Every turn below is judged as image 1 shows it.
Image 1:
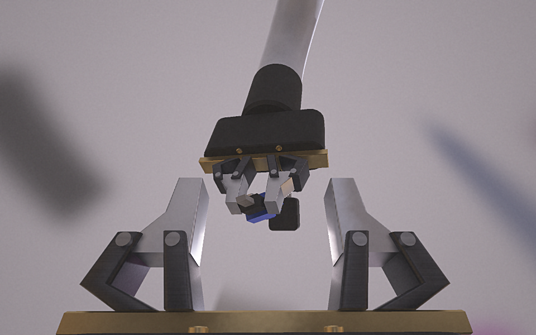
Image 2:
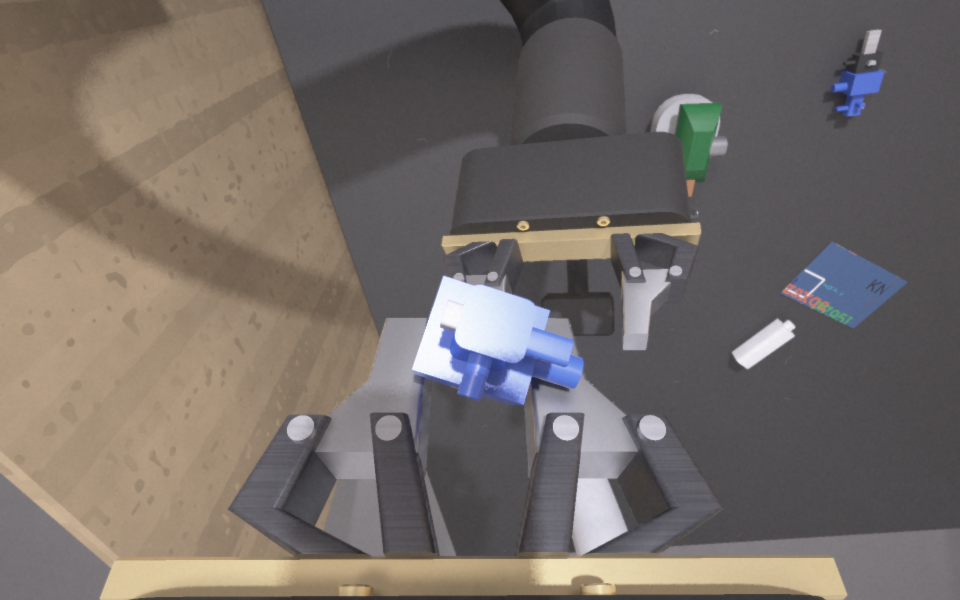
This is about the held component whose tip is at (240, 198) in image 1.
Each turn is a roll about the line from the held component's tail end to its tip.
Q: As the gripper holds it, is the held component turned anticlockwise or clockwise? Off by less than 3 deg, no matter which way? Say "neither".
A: anticlockwise
